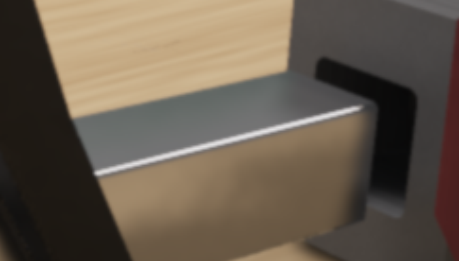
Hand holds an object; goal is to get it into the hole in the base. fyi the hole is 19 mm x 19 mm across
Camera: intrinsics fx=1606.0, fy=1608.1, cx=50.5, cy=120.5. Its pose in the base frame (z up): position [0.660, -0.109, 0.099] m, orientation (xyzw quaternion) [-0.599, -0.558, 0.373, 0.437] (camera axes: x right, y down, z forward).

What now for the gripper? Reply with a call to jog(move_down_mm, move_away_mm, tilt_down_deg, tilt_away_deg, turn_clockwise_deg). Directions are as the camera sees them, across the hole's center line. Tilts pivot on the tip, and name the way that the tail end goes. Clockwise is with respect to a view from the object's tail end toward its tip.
jog(0.1, -0.2, 0, 0, 0)
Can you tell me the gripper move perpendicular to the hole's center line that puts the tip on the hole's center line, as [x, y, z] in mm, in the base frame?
[0.2, 0.1, 0.0]
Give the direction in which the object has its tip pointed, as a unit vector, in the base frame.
[-0.52, 0.85, 0.00]
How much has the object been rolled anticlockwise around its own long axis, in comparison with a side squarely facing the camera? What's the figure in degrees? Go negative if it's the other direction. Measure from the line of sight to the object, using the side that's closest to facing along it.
-29
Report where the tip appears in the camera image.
(324, 144)
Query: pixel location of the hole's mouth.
(359, 136)
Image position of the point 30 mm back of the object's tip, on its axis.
(160, 188)
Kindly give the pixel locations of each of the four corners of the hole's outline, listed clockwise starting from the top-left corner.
(316, 53), (419, 91), (403, 221), (304, 177)
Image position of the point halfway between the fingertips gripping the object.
(31, 249)
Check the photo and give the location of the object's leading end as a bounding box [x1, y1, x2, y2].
[275, 68, 378, 223]
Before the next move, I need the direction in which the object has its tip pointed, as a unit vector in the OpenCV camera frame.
[0.80, -0.18, 0.58]
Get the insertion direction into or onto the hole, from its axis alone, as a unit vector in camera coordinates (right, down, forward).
[0.80, -0.17, 0.58]
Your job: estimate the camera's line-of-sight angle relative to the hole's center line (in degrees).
44°
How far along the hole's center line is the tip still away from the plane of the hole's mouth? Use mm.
6.8 mm
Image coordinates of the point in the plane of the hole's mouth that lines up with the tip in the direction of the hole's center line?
(358, 136)
